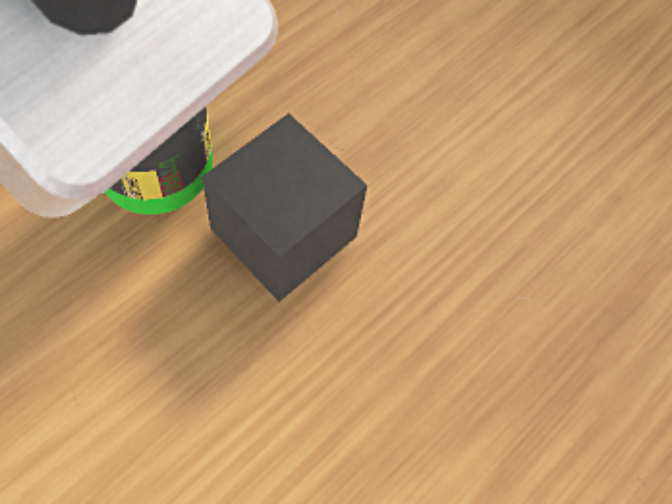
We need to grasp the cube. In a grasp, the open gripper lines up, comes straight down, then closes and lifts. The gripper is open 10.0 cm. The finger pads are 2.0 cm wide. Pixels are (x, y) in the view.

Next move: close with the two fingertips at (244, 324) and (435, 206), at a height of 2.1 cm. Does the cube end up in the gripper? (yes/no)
no
